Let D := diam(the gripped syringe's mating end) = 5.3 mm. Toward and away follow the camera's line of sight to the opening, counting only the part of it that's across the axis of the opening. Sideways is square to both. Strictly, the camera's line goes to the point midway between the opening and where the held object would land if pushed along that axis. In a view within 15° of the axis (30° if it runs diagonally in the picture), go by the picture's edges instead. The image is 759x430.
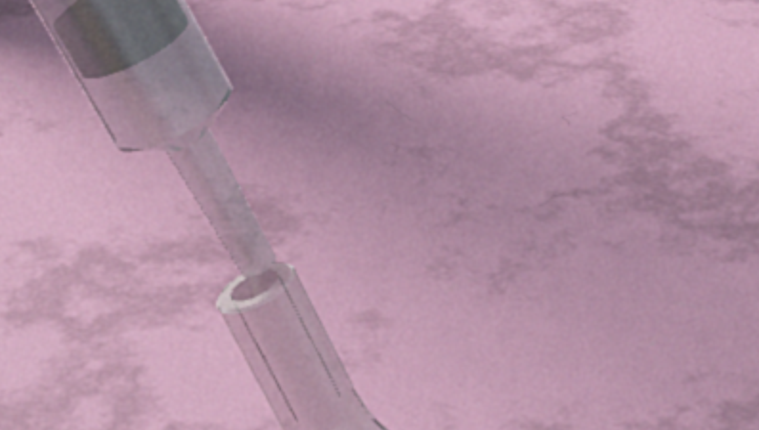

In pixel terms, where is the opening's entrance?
(254, 285)

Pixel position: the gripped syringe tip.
(259, 266)

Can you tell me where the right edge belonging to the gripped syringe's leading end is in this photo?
(276, 256)

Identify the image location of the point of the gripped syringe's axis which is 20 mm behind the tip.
(175, 118)

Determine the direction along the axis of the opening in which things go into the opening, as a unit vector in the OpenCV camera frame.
[0.34, 0.85, 0.41]

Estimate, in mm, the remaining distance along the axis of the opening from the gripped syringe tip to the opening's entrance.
1.1 mm

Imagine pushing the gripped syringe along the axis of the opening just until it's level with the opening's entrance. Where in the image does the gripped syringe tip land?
(263, 273)

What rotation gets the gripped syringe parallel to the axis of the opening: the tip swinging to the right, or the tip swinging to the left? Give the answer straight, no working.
left

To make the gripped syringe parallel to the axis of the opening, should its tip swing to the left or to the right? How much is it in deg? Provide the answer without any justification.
left, 2°

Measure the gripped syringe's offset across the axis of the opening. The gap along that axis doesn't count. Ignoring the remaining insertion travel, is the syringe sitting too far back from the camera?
Yes.

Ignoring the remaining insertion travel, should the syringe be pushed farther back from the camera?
No.
